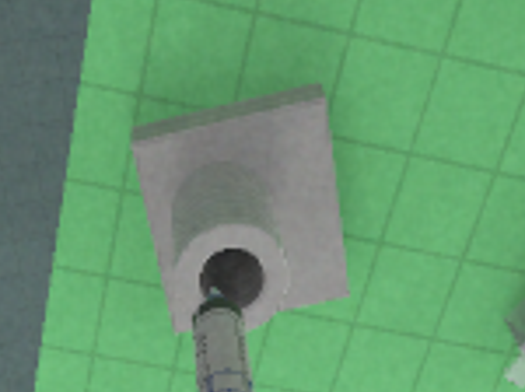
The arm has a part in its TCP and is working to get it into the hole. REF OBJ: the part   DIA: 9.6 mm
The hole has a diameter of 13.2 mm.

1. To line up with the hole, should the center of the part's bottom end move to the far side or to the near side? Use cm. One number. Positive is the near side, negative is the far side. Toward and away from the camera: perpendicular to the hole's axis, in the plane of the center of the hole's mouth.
-0.4
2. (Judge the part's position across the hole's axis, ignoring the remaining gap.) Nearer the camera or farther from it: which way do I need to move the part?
Farther from it.
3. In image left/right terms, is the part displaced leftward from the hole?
Yes
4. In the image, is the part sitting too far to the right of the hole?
No
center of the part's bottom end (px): [214, 290]
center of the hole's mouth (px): [232, 281]
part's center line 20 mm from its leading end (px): [219, 337]
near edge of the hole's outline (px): [228, 249]
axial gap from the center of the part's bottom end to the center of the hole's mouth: 1.1 cm
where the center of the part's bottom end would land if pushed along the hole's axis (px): [211, 267]
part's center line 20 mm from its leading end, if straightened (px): [219, 337]
